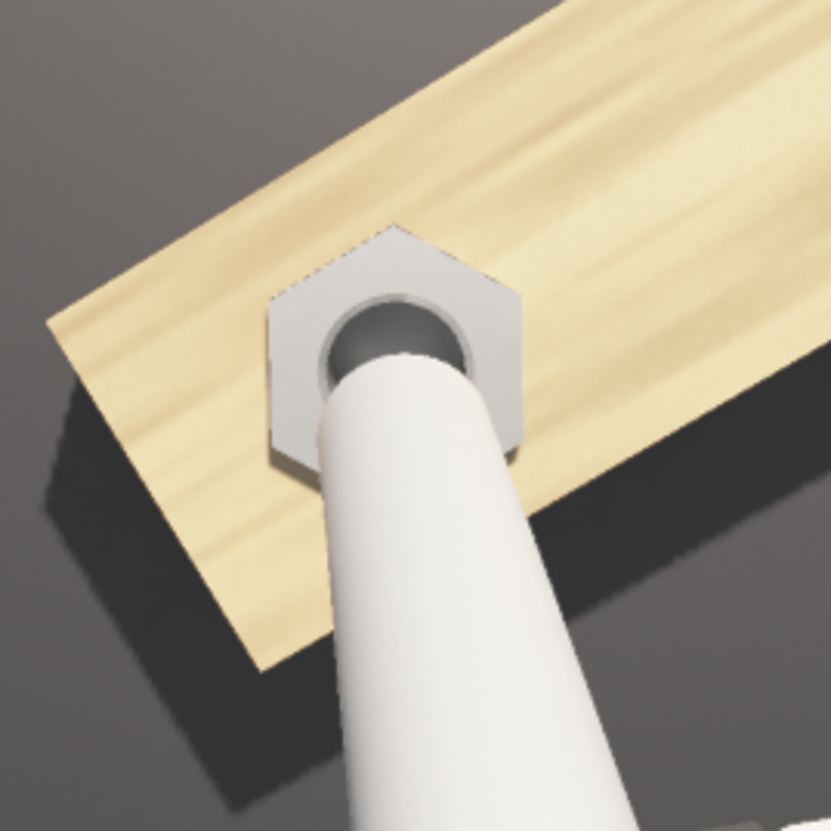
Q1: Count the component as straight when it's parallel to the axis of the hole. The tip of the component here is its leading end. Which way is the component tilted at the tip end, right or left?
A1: Left
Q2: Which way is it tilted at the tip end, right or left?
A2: left
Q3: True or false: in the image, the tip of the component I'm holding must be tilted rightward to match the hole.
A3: True
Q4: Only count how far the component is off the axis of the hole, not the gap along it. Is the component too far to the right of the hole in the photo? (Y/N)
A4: Y
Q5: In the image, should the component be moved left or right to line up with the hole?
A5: Left
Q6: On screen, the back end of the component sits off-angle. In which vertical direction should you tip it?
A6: Up
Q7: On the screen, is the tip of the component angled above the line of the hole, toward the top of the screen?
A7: Yes
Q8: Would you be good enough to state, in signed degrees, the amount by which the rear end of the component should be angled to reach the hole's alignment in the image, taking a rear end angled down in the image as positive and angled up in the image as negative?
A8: -8°
